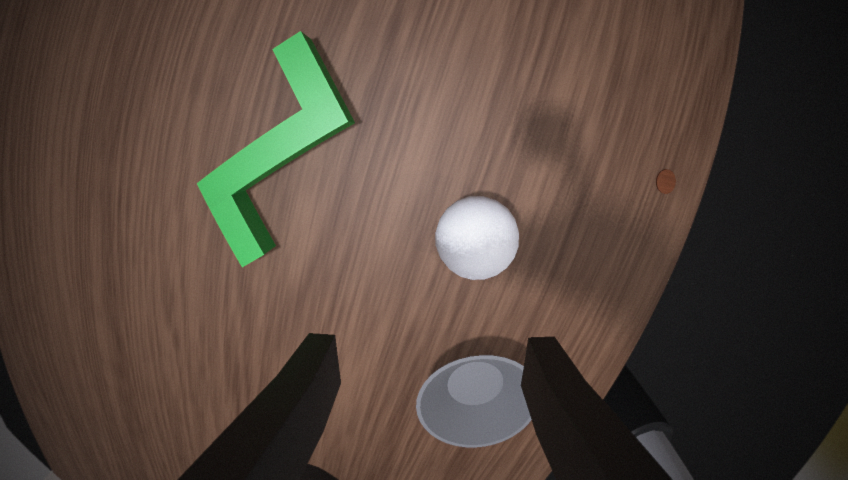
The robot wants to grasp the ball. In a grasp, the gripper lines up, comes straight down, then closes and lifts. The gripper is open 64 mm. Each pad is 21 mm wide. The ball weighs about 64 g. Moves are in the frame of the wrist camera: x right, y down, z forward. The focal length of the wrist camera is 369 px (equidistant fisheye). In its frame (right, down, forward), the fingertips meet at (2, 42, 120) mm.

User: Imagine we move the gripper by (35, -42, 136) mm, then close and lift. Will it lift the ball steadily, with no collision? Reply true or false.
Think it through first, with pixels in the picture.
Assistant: Open fingertips: (431, 238) and (521, 239)
Their height above the table: 32 mm
Way in: clear.
The fingers overlap it by 27 mm from their tips.
Width at the pads: 58 mm
Once gripped, the pads press on it about 10° from head-on.
Weight: about 64 g
Center of mass: (477, 237), 1 mm horizontally from the middle of where it's gripped
The pads can hold that.
Answer: true
